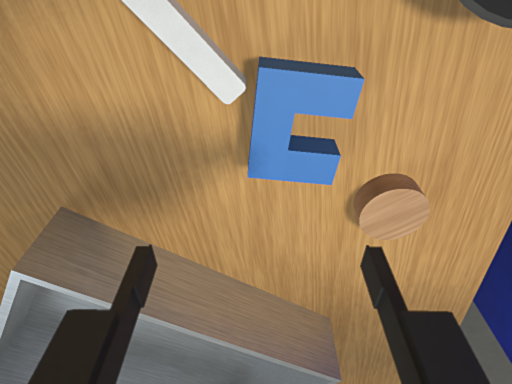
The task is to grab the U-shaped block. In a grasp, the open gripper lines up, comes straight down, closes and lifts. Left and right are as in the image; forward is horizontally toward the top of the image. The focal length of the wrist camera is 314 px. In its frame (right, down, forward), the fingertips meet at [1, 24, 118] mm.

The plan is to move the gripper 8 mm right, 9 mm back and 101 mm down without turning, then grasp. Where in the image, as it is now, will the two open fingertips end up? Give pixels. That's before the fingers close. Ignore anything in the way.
[210, 145] and [330, 145]

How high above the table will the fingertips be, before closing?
30 mm

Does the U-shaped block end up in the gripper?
No

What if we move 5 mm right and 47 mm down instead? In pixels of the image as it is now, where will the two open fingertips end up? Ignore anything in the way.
[190, 182] and [348, 182]

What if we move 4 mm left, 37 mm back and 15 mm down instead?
[169, 281] and [330, 282]
